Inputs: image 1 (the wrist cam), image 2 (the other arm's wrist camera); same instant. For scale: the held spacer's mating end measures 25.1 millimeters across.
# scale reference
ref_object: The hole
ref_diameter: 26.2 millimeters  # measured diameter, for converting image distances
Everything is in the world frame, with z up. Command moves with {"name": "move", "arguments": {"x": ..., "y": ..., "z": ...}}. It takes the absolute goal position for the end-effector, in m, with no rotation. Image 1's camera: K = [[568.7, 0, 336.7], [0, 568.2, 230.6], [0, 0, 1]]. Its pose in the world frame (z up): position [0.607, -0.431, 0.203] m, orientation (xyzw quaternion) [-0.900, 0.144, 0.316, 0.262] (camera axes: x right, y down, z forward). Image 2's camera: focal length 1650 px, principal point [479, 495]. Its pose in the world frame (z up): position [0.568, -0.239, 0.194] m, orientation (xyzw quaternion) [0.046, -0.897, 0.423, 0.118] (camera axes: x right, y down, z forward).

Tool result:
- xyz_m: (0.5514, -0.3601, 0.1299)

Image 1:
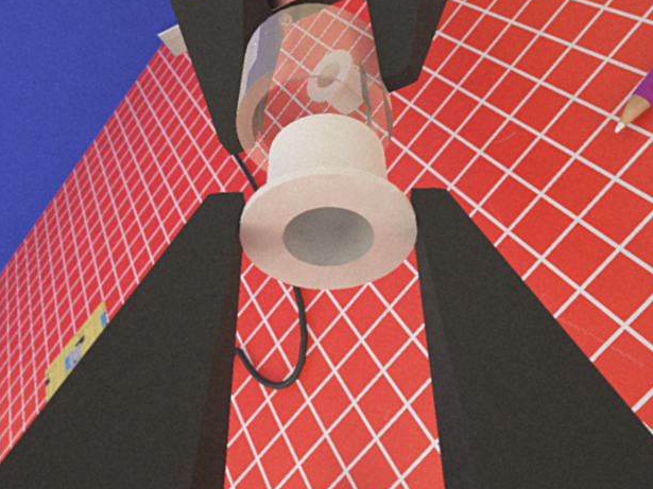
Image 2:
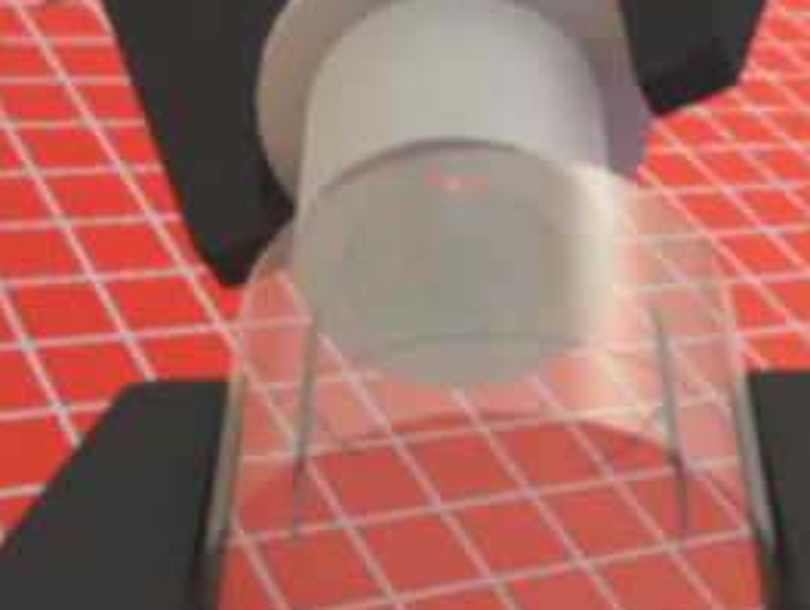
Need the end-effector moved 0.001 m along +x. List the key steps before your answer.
Now at (0.5514, -0.3601, 0.1299)
Move by (0.0010, 0.0000, 0.0000)
x: 0.5514 + 0.0010 = 0.5524
y: -0.3601 + 0.0000 = -0.3601
z: 0.1299 + 0.0000 = 0.1299
Answer: {"name": "move", "arguments": {"x": 0.5524, "y": -0.3601, "z": 0.1299}}
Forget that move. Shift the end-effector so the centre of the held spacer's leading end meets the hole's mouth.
{"name": "move", "arguments": {"x": 0.5492, "y": -0.3493, "z": 0.1301}}
